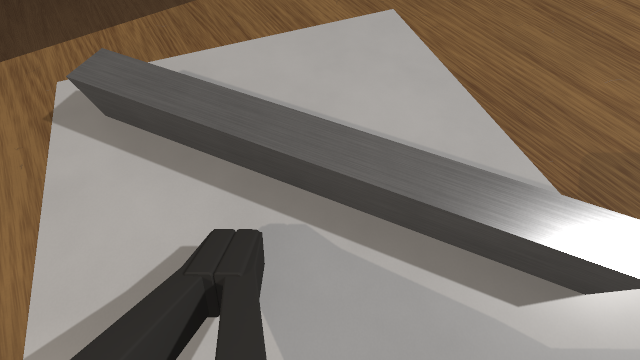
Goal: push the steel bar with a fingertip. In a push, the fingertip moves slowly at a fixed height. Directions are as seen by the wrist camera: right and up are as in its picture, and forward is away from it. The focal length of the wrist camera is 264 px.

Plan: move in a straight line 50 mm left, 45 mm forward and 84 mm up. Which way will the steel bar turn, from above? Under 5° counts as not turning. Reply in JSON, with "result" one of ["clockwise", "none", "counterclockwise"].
{"result": "clockwise"}

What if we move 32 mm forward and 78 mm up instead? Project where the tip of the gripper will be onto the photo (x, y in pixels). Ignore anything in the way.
(255, 94)

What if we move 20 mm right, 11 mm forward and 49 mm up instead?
(285, 140)
